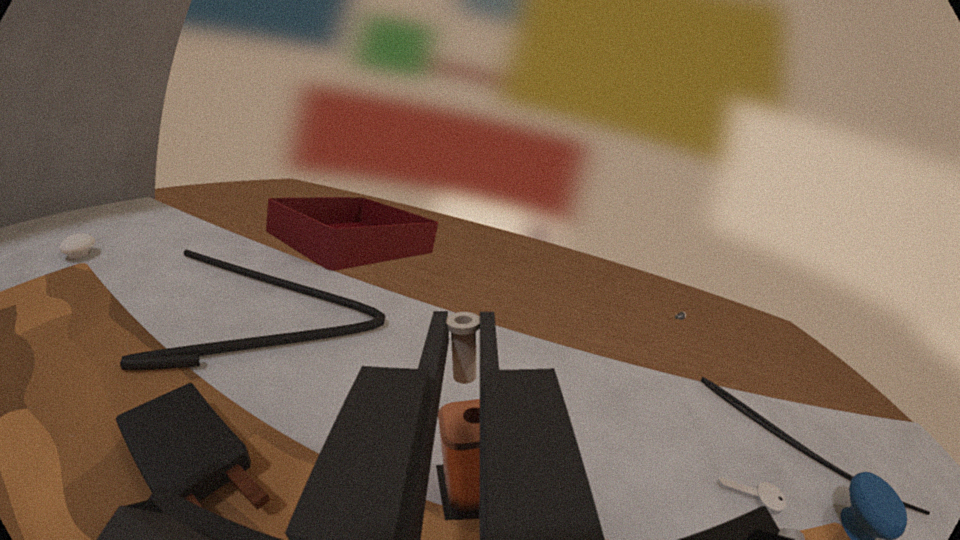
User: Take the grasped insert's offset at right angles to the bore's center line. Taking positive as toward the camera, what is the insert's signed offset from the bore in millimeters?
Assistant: -6 mm
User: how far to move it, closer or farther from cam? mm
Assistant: closer, 6 mm
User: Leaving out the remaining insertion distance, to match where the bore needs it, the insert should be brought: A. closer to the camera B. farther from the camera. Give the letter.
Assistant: A
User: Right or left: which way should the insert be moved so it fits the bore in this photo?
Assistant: right
